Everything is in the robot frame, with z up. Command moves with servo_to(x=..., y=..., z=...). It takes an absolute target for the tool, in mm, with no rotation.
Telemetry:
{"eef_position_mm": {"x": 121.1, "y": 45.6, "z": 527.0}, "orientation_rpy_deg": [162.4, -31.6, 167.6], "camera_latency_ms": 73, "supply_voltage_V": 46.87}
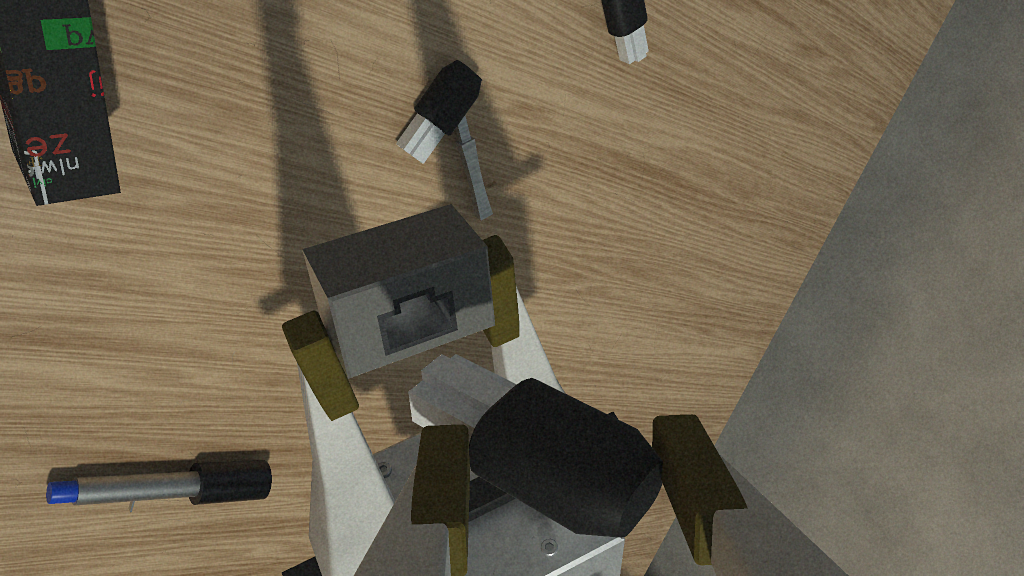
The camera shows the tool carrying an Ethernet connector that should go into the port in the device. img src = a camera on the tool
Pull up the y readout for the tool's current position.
45.6
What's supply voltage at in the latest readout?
46.87 V
